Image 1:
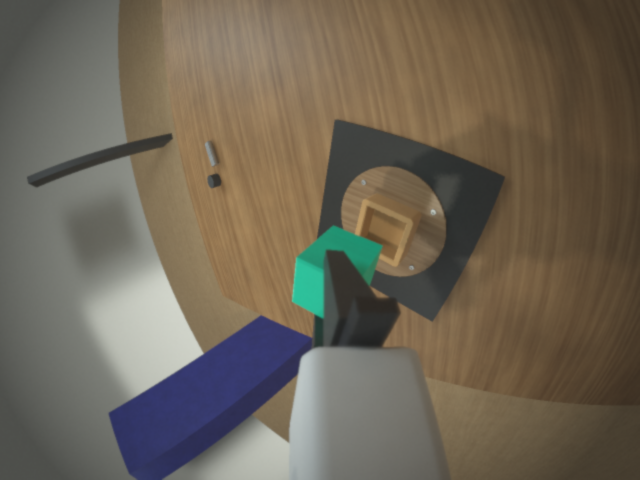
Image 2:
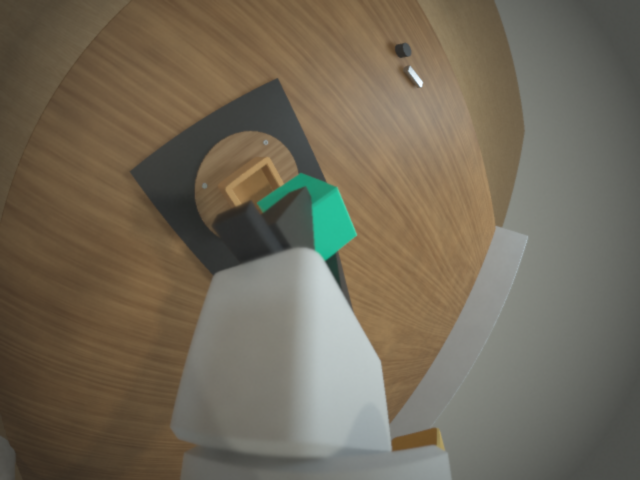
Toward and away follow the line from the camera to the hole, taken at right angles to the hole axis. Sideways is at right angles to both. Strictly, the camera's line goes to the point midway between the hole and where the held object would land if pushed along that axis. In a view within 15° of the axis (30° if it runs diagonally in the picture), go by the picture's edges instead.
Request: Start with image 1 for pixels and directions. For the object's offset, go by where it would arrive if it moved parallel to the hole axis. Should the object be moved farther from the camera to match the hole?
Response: Yes

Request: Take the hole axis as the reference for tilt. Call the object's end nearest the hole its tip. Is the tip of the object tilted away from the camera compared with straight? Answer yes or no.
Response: yes

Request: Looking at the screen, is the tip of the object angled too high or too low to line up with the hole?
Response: Too high
